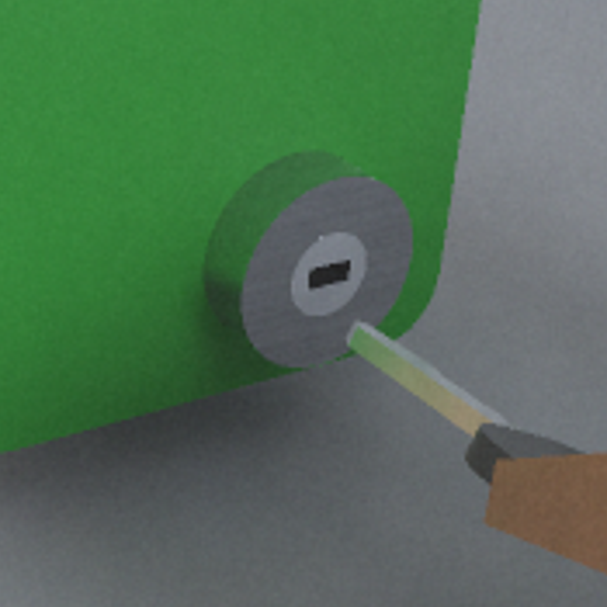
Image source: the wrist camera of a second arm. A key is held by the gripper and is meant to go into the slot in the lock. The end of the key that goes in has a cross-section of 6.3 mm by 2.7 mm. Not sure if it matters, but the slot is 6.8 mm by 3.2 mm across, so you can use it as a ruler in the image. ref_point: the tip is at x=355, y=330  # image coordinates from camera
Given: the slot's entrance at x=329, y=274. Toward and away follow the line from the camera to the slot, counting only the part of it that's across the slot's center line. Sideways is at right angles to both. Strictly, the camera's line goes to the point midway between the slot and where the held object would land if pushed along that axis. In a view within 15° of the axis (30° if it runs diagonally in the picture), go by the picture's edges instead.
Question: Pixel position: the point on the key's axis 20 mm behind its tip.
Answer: x=458, y=404
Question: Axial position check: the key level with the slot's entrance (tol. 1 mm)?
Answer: no
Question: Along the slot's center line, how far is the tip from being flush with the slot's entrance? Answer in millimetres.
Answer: 14.4 mm
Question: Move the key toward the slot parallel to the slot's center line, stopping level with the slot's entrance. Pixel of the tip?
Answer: x=290, y=283
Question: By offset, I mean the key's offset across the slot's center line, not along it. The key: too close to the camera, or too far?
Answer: Too close
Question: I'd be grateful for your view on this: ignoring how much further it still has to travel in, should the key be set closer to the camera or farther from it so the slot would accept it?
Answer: farther
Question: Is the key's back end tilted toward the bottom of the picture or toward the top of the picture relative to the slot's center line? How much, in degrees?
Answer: 0°
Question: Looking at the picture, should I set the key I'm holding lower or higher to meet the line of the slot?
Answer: higher
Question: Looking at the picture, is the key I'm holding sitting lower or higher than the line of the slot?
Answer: lower
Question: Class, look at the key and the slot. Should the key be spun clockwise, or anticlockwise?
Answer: anticlockwise
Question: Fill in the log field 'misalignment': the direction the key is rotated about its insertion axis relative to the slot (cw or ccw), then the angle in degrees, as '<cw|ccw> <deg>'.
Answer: cw 28
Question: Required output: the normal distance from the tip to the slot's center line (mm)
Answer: 6.3 mm
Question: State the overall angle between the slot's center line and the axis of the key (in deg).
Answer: 1°
